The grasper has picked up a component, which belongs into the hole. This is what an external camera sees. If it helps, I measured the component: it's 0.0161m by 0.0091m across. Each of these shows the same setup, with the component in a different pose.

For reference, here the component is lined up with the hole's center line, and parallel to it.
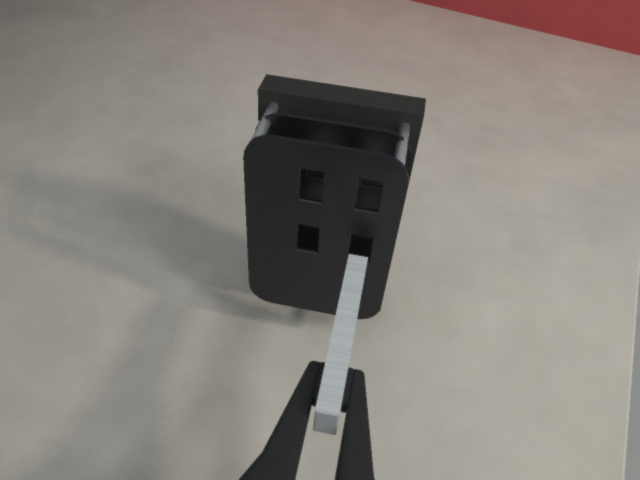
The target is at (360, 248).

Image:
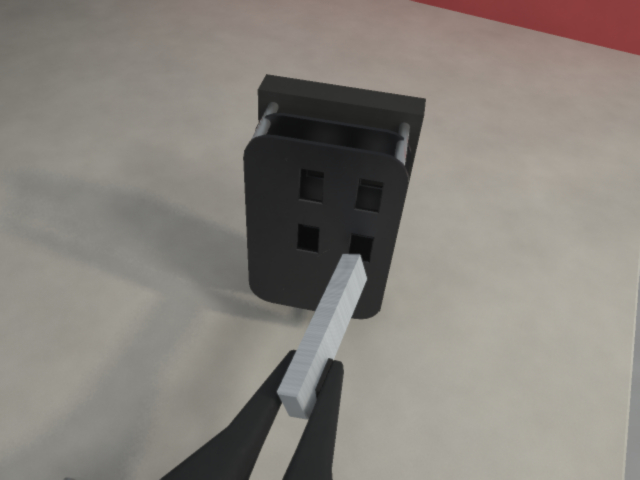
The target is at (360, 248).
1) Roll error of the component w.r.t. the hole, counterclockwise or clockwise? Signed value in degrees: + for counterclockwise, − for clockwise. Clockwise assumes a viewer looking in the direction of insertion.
20.1

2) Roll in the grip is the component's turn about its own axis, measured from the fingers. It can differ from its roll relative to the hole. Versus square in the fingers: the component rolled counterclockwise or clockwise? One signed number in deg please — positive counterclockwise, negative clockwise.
11.2

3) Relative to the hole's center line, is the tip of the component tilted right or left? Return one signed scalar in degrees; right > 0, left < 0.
9.2

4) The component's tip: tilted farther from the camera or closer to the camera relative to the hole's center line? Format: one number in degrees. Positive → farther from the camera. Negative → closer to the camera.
0.1

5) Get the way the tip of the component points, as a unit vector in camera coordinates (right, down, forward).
[0.34, -0.64, 0.69]

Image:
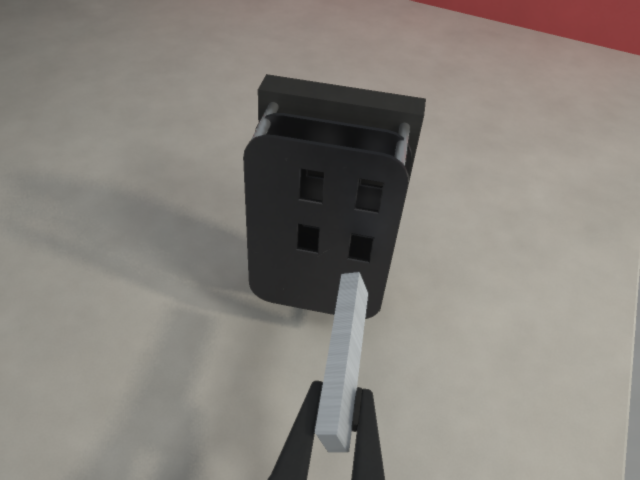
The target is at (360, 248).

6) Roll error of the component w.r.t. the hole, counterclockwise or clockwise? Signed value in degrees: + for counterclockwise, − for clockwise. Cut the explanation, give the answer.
22.1

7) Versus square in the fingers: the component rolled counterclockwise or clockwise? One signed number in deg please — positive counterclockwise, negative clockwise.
22.1

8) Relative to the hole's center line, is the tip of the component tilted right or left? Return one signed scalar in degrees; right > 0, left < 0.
-2.2

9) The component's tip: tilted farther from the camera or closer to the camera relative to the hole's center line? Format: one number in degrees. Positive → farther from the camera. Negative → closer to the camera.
-0.9

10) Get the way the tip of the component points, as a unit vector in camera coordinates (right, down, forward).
[0.15, -0.70, 0.70]

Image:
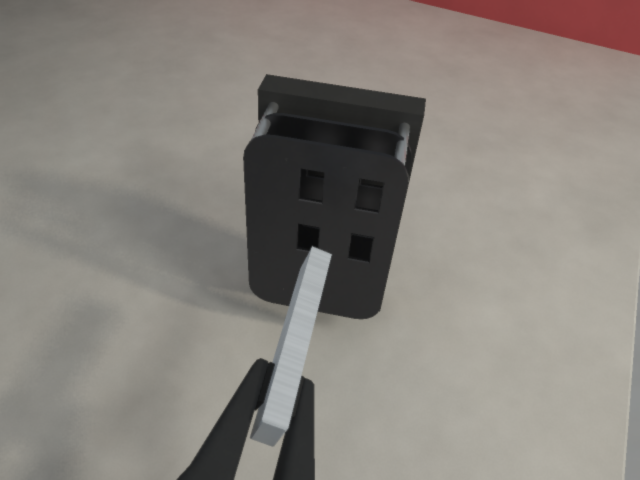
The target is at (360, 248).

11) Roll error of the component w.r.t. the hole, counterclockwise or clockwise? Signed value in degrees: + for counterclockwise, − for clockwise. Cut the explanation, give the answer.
-16.8

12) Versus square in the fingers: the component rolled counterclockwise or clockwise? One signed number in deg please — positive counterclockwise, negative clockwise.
6.3

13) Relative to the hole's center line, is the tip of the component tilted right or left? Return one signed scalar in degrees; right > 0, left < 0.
0.0

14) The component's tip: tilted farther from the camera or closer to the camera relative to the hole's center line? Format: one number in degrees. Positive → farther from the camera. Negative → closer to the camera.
0.0

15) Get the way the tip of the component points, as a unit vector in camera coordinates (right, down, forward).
[0.19, -0.68, 0.71]

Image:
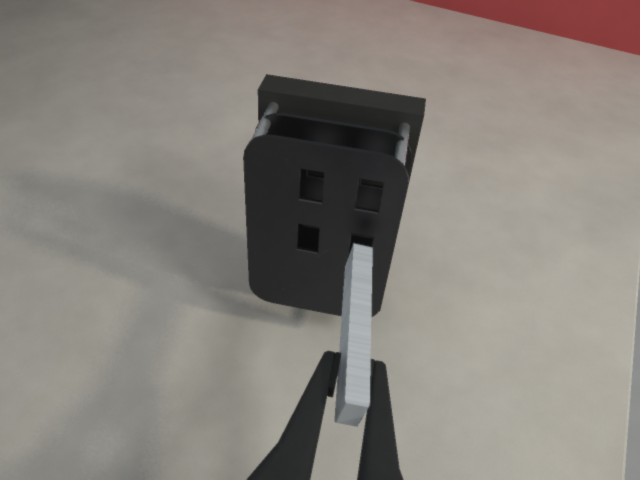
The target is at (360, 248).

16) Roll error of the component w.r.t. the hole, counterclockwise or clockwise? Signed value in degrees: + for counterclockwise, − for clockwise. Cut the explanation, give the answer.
-8.9

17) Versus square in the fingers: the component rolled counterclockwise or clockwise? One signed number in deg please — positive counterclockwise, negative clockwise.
-8.8

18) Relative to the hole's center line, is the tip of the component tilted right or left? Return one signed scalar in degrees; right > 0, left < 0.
-6.0

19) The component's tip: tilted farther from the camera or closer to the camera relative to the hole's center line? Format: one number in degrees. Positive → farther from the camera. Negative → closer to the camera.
1.4

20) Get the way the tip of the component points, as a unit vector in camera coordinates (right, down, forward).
[0.08, -0.68, 0.73]

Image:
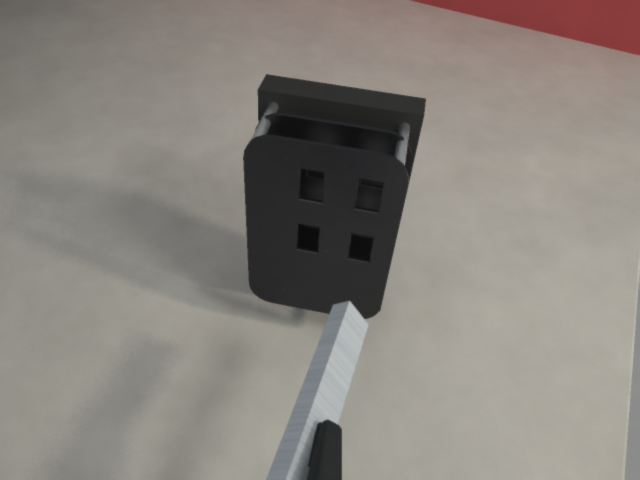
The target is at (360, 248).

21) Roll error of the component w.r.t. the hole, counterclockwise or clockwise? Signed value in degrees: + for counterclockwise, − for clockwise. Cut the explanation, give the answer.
39.2

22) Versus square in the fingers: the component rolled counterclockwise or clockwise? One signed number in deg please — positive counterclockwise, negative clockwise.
-19.3

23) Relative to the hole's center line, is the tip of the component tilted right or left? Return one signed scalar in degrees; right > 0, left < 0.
6.5

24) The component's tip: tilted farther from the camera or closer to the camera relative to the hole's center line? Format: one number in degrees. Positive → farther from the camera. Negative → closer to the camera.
0.2

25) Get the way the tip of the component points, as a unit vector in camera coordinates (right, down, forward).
[0.30, -0.65, 0.70]
